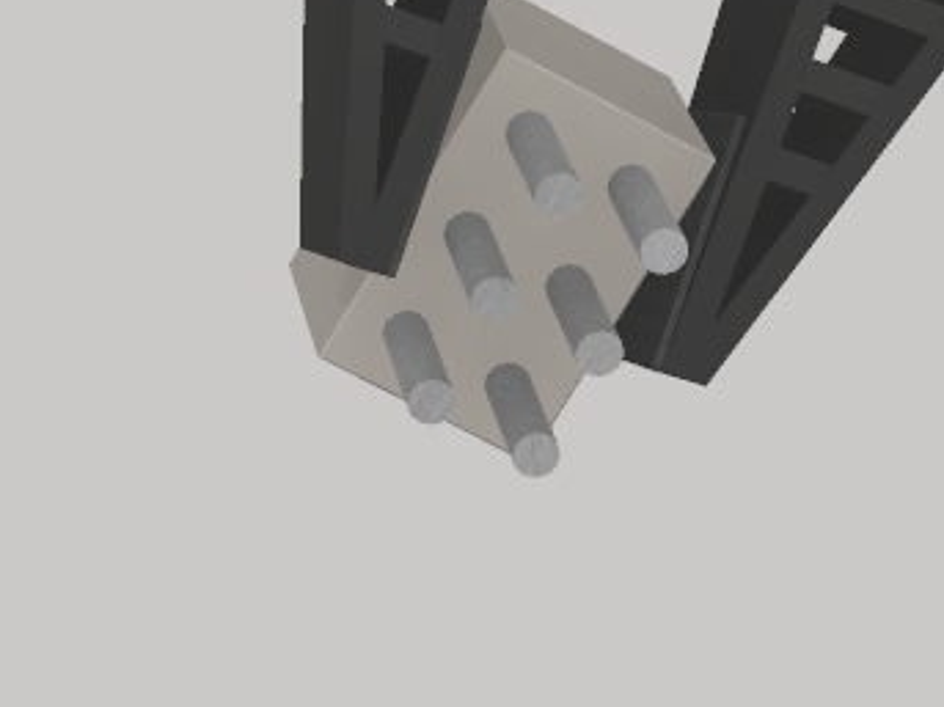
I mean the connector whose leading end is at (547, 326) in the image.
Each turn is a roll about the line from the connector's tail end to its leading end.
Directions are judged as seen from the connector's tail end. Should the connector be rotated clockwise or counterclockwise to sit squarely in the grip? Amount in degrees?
clockwise, 8°

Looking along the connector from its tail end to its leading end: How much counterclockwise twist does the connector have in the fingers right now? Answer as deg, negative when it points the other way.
+8

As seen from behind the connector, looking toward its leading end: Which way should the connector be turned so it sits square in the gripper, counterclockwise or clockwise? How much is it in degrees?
clockwise, 8°

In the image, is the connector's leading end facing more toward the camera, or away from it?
toward
